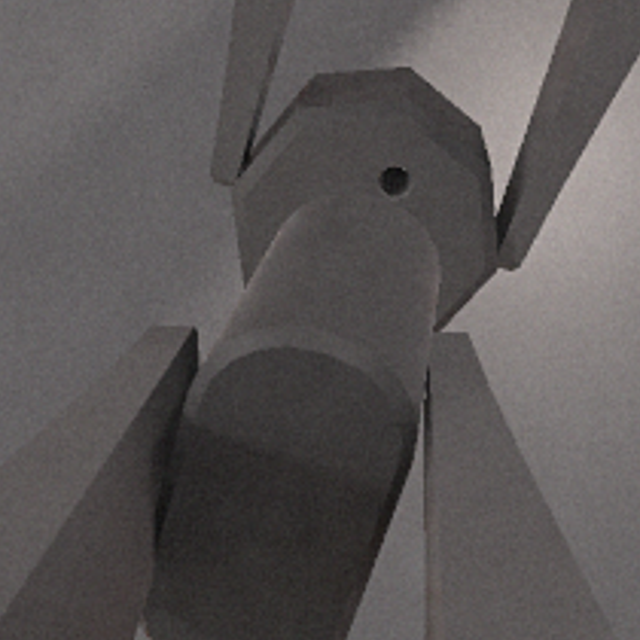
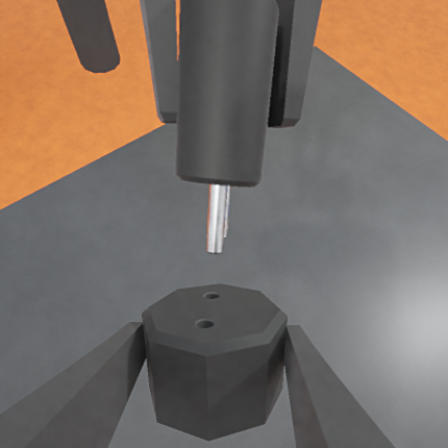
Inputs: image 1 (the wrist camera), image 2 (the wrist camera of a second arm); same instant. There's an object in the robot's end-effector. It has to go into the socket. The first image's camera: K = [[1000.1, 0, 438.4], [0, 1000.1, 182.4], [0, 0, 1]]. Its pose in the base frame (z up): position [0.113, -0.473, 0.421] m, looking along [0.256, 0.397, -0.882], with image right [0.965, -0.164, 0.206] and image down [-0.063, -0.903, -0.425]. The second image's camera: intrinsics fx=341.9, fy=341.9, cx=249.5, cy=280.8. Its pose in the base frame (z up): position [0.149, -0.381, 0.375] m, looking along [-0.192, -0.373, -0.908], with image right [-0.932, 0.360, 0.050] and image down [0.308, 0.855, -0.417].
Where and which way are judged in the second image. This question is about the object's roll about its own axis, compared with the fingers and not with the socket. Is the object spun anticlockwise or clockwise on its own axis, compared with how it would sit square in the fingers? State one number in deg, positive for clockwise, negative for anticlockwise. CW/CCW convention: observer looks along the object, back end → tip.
16
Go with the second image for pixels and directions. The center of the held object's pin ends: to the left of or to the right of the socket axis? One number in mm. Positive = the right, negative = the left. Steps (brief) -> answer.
Tip at (217, 244), socket at (208, 308)
Gap along the axis ≈ 20.0 mm
Pushed straight in, it lands at (218, 308)
Its miss has a component of 9.4 px to the right
Scale that way ≈ 3.34 px/mm
Offset = 9.4 / 3.34 = 2.8 mm
So: 2.8
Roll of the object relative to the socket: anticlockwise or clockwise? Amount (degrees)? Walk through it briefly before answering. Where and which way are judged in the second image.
Across its tip, its midline runs from (209, 243) to (224, 244)
Matched to the socket, that would run from (209, 243) to (224, 244)
So it's rolled about 0°
So: 0°
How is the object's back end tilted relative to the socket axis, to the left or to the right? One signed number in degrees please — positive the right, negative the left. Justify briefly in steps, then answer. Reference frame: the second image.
Tip at (217, 244)
50 mm back along its center line: (231, 34)
If it were straight, that would be at (214, 29)
The difference has a component of 17.0 px to the right
At about 4.37 px/mm, that's 17.0 / 4.37 = 3.9 mm
Its back end leans asin(3.9 / 50) = 4° that way, so its tip points to the left
So: 4
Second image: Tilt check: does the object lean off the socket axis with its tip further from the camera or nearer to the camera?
nearer
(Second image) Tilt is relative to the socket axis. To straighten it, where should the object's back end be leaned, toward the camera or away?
It should be leaned toward the camera.
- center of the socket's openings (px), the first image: (376, 237)
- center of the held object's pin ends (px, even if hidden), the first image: (352, 281)
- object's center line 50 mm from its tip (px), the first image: (274, 509)
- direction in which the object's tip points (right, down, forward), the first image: [0.06, -0.32, 0.95]
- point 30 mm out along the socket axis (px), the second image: (206, 207)
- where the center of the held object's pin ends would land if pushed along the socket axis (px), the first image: (359, 231)
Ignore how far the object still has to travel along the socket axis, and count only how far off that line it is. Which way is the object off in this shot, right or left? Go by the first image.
It's off to the left.
